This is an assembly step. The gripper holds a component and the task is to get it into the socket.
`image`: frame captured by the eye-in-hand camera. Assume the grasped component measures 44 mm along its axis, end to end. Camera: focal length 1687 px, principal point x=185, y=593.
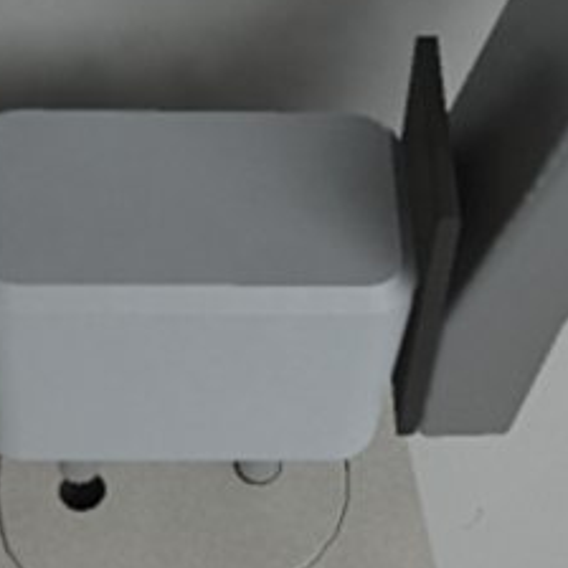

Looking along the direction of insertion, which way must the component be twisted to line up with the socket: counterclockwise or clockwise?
counterclockwise

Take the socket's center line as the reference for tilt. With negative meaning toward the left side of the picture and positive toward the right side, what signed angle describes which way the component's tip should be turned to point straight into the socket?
+5.9°

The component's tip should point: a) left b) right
b
